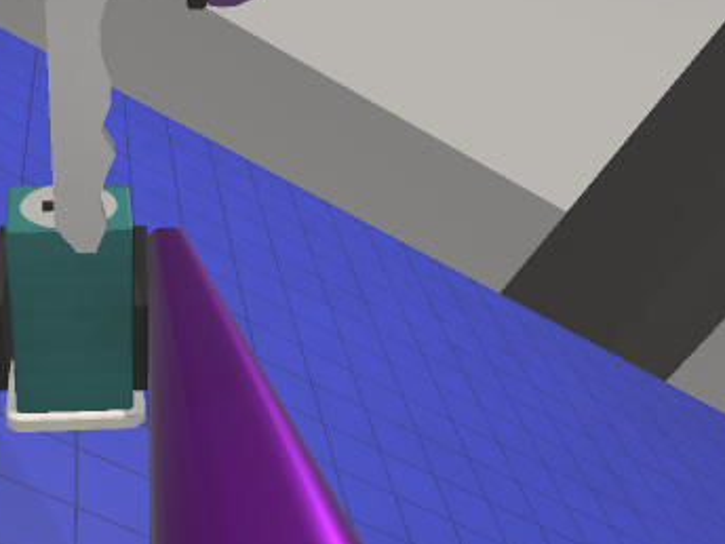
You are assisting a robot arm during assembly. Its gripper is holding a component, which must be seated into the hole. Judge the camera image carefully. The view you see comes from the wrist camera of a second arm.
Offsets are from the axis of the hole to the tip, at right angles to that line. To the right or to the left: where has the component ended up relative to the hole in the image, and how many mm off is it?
To the right, 2 mm
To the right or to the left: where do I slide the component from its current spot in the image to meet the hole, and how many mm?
To the left, 2 mm
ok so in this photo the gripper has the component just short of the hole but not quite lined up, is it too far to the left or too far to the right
too far to the right
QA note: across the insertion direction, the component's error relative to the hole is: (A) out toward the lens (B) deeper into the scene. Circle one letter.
A
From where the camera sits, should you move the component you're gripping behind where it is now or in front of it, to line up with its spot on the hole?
Behind
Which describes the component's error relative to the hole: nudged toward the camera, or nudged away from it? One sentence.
It's nudged toward the camera.
